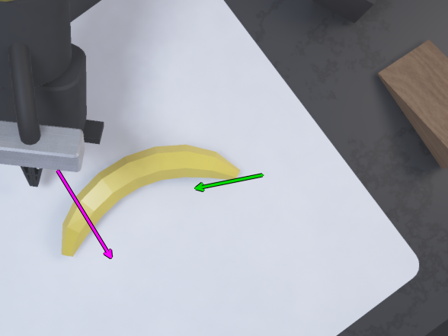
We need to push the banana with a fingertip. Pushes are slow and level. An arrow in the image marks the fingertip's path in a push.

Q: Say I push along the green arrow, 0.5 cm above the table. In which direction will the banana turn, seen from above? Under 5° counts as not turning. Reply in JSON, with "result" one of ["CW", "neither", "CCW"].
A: {"result": "neither"}
